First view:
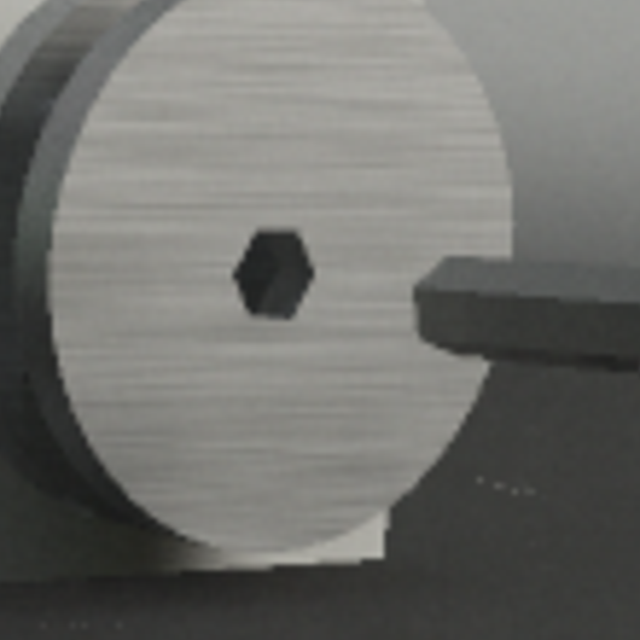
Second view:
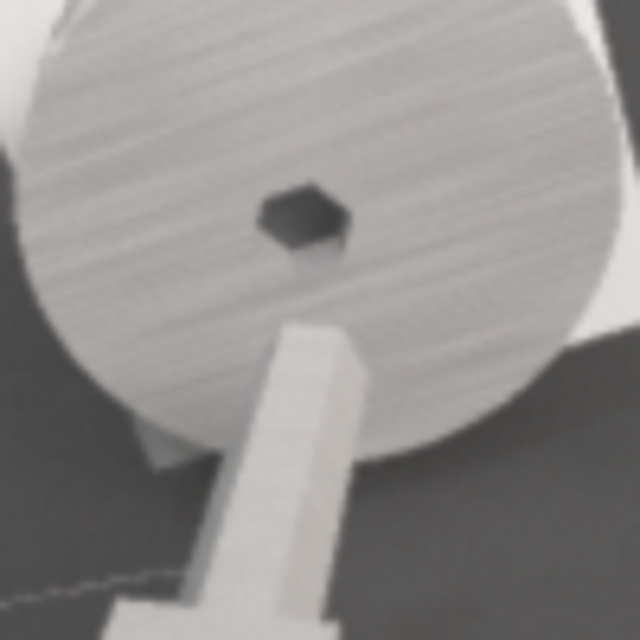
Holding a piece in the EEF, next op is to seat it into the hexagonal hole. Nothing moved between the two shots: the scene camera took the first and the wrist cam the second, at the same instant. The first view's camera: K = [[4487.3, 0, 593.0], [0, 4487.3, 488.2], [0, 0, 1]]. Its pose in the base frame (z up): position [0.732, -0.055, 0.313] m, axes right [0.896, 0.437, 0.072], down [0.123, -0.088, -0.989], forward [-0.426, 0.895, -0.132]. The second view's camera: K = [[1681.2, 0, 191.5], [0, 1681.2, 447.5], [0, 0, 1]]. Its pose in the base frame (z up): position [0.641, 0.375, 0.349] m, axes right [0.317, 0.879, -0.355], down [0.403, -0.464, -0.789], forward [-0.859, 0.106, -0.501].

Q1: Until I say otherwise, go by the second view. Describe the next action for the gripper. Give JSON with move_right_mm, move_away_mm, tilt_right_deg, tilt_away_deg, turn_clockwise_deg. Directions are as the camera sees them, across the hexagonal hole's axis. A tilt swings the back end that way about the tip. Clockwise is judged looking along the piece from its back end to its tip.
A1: {"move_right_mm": 0.2, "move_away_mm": 0.0, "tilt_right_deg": 9, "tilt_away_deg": 2, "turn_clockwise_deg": -21}

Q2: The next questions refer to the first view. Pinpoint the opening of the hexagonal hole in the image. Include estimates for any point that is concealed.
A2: (274, 274)

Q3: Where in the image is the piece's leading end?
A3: (450, 306)

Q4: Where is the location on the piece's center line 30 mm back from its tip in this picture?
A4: (596, 317)

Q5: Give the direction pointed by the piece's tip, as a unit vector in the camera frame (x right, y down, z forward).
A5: [-0.57, -0.07, 0.82]

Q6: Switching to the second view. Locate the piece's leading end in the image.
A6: (311, 367)

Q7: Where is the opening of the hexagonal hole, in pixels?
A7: (302, 230)

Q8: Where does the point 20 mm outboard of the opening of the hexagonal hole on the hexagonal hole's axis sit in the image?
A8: (308, 308)

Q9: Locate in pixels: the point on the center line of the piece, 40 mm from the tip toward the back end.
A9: (252, 593)

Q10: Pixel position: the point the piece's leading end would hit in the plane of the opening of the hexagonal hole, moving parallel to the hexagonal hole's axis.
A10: (300, 231)

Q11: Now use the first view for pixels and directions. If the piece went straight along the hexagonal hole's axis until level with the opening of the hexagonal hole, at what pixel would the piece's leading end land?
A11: (273, 274)

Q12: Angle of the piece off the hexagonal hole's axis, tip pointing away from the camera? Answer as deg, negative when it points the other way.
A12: 9.0

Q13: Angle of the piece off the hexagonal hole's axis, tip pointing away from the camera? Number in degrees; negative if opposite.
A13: 9.0

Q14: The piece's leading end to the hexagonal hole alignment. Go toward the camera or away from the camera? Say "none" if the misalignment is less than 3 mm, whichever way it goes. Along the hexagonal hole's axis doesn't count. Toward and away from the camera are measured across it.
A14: none
